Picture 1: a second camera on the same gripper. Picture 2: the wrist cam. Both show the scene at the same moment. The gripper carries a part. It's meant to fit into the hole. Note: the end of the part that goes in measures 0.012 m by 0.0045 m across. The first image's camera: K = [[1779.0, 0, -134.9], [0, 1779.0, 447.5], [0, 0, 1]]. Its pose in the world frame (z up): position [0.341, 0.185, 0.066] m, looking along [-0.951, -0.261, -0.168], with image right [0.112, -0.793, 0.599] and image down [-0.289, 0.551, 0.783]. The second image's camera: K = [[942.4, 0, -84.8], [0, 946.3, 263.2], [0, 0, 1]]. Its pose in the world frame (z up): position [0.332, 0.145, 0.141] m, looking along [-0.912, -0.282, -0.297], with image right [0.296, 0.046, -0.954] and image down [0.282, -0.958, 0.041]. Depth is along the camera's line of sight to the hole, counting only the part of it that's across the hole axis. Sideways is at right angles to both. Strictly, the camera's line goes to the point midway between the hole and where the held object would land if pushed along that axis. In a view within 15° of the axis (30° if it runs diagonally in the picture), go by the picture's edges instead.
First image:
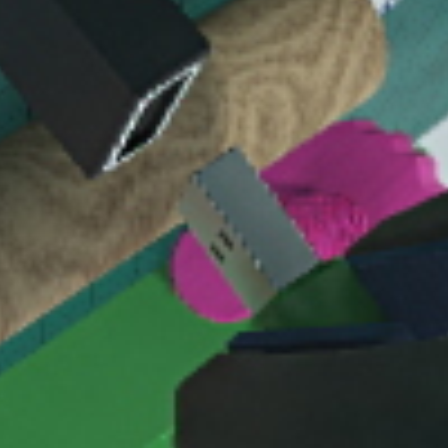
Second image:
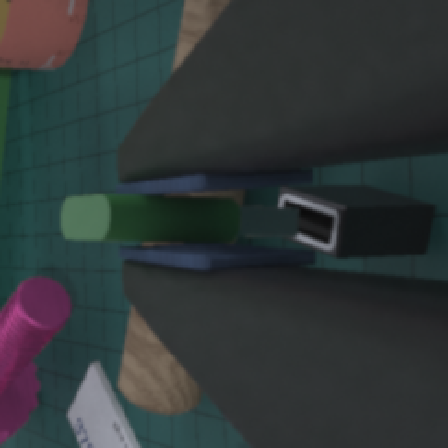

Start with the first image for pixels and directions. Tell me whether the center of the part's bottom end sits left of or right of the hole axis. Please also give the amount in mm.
right, 0.3 mm
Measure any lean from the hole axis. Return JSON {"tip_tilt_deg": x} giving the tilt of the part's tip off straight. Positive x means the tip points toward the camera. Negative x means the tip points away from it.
{"tip_tilt_deg": 2}
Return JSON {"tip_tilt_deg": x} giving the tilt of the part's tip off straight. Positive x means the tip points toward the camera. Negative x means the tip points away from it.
{"tip_tilt_deg": 2}
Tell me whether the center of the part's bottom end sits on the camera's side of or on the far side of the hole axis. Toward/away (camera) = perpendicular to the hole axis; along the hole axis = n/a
camera's side
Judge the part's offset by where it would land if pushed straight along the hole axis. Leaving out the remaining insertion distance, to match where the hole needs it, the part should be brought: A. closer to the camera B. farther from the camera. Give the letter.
B
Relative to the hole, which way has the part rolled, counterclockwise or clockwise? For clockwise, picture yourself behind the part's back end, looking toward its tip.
counterclockwise
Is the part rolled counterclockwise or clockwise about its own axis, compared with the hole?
counterclockwise
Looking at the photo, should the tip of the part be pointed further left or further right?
It should be pointed further left.
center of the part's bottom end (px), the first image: (204, 177)
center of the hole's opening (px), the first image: (150, 118)
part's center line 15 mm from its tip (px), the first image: (309, 322)
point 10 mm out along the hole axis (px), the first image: (224, 207)
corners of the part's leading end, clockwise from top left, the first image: (191, 174), (237, 143), (216, 179), (174, 208)
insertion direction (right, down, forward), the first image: [-0.60, -0.78, 0.17]
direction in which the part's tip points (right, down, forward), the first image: [-0.56, -0.82, 0.11]
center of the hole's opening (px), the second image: (306, 221)
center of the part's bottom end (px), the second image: (275, 222)
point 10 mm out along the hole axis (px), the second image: (255, 223)
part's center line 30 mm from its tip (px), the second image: (104, 218)
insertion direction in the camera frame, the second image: [0.95, -0.04, 0.30]
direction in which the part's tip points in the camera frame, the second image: [0.97, 0.01, 0.24]
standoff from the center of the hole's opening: 7.0 mm
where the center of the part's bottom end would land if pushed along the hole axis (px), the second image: (311, 221)
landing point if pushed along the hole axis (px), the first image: (152, 114)
